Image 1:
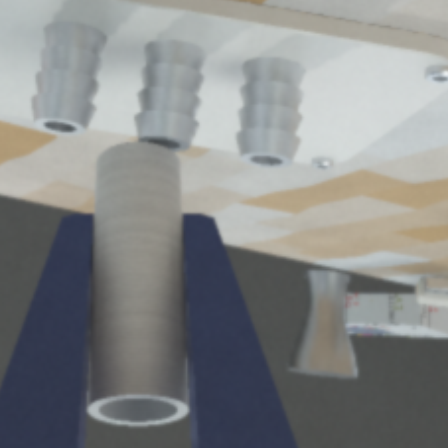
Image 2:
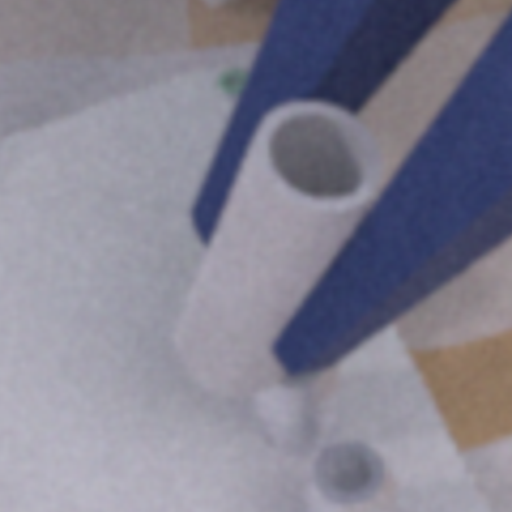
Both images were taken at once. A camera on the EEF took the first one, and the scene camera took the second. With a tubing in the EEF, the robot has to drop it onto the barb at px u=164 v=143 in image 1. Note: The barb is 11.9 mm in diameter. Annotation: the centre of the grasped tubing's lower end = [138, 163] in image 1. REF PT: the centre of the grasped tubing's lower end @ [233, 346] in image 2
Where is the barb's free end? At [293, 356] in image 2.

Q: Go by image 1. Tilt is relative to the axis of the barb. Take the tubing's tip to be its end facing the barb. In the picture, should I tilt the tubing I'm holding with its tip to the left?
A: No

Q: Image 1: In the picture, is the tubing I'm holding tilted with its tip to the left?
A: Yes

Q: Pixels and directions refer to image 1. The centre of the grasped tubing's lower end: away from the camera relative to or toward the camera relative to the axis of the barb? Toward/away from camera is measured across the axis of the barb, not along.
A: Away

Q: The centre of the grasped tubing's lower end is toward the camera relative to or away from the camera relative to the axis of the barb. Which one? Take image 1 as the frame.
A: Away

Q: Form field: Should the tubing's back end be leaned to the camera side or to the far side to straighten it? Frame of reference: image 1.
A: The back end should be leaned 16° to the far side.

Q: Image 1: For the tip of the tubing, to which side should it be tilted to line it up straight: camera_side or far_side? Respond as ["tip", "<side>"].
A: ["tip", "camera_side"]

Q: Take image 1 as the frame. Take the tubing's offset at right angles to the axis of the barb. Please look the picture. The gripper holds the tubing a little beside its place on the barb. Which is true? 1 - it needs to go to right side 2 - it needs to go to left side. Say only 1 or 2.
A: 1

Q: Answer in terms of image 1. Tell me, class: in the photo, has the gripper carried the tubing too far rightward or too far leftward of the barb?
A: It has carried it too far leftward.
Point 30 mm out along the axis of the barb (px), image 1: [143, 315]
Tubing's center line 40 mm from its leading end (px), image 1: [138, 381]
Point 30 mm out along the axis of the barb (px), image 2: [280, 237]
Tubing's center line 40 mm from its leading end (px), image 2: [309, 176]
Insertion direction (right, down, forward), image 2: [-0.04, 0.50, 0.86]
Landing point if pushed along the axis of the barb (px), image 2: [234, 354]
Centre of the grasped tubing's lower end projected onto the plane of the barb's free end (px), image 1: [139, 150]

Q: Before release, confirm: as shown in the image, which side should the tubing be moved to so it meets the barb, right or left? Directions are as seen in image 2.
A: Right
